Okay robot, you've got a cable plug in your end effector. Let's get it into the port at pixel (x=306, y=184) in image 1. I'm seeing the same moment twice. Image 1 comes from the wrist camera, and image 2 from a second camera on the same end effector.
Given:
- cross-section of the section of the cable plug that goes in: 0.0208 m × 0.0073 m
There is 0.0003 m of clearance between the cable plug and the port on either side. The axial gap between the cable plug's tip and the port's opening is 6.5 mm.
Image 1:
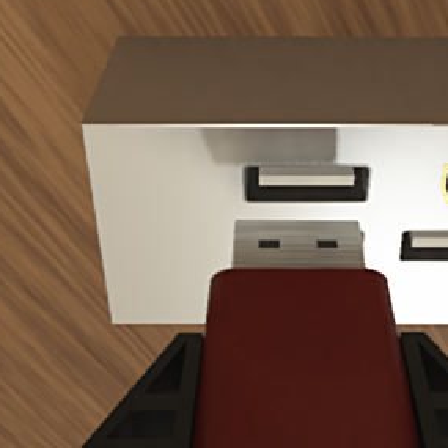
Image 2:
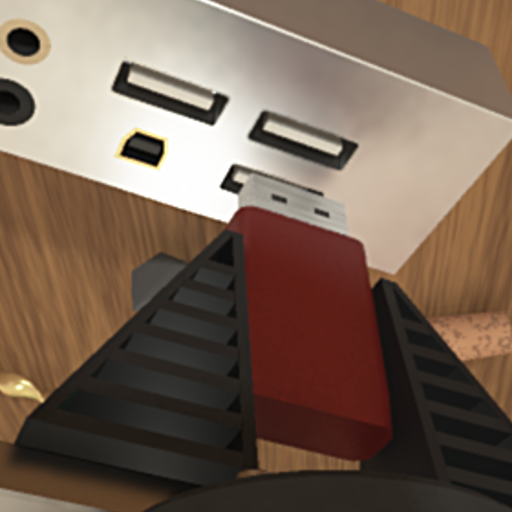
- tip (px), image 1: [296, 234]
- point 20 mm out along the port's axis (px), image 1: [313, 282]
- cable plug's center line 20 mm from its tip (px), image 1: [301, 347]
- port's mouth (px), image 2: [271, 190]
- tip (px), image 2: [291, 199]
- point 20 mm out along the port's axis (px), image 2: [274, 263]
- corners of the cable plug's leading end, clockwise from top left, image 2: [251, 171], [345, 203], [328, 226], [236, 196]
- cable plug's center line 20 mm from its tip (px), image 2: [296, 276]
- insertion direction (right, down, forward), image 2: [0.01, -0.62, 0.78]
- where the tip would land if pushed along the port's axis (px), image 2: [289, 177]
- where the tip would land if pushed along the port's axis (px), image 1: [295, 205]
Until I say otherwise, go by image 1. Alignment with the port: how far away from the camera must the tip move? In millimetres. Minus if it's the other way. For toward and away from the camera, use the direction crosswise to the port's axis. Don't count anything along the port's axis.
-4.8
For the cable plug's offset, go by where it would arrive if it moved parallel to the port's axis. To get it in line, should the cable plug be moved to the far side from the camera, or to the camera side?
To the camera side, 4.8 mm.
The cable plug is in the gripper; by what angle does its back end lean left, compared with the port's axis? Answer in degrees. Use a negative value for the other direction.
0
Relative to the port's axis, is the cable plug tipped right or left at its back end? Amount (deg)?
0 degrees
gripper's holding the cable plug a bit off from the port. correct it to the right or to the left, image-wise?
to the right
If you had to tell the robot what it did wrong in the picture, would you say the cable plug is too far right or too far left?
I'd say it's too far left.
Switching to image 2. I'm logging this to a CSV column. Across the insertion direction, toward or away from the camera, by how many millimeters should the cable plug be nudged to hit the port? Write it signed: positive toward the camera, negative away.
-3.5
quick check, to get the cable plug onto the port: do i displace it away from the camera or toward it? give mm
away from the camera, 3.5 mm
